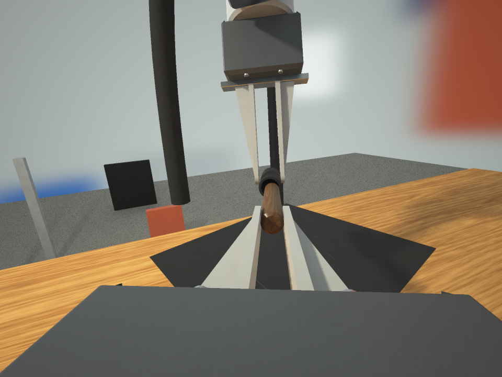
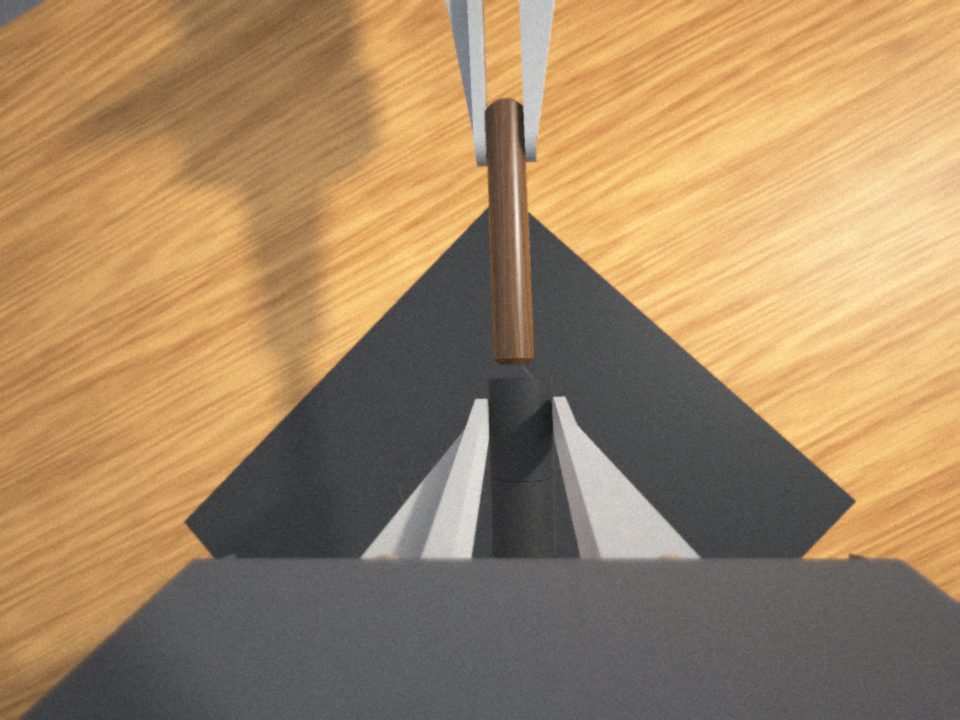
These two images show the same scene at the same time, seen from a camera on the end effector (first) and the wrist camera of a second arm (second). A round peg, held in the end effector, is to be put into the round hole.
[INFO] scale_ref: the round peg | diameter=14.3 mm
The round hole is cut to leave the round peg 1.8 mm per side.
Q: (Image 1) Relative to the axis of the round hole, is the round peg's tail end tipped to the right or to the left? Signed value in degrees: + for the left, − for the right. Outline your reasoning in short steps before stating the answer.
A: Tip at (271, 189)
50 mm back along its center line: (272, 203)
If it were straight, that would be at (271, 204)
The difference has a component of 0.9 px to the right
At about 1.29 px/mm, that's 0.9 / 1.29 = 0.7 mm
Its tail end leans asin(0.7 / 50) = 1° that way, so its tip points to the left
Final answer: -1
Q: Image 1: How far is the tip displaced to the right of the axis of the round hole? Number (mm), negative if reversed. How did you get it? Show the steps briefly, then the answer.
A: Tip at (271, 189), round hole at (269, 187)
Gap along the axis ≈ 5.1 mm
Pushed straight in, it lands at (271, 188)
Its miss has a component of 2.0 px to the right
Scale that way ≈ 1.0 px/mm
Offset = 2.0 / 1.0 = 2.0 mm
Final answer: +2.0
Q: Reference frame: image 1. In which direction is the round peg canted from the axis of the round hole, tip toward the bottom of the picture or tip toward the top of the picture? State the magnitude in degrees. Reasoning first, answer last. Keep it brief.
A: Tip at (271, 189)
50 mm back along its center line: (272, 203)
If it were straight, that would be at (271, 204)
The difference has a component of 1.2 px toward the top of the picture
At about 1.23 px/mm, that's 1.2 / 1.23 = 1.0 mm
Its tail end leans asin(1.0 / 50) = 1° that way, so its tip points toward the bottom of the picture
Final answer: 1° down
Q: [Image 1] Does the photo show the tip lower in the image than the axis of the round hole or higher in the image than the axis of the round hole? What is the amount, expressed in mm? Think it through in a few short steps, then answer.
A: Tip at (271, 189), round hole at (269, 187)
Gap along the axis ≈ 5.1 mm
Pushed straight in, it lands at (271, 188)
Its miss has a component of 0.7 px toward the bottom of the picture
Scale that way ≈ 0.97 px/mm
Offset = 0.7 / 0.97 = 0.7 mm
Final answer: 0.7 mm lower
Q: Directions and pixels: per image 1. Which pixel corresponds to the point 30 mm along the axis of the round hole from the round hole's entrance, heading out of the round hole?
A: (269, 195)
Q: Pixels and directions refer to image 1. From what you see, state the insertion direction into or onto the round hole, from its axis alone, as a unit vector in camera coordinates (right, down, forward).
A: [0.10, -0.23, 0.97]
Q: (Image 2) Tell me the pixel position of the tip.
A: (514, 364)
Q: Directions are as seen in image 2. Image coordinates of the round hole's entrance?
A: (519, 378)
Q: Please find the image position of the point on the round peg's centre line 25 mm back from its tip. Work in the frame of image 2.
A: (511, 295)
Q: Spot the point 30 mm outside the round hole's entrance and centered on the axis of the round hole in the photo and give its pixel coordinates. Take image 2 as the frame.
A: (517, 295)
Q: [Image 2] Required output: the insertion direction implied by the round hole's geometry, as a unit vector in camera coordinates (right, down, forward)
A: [0.02, 1.00, -0.04]
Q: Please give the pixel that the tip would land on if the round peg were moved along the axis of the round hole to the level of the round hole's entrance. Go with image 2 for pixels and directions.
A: (514, 378)
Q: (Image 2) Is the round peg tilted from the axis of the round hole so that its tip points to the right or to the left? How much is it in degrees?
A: 1° right
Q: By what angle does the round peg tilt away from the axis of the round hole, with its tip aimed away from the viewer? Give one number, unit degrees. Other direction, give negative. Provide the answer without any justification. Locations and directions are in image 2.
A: +1
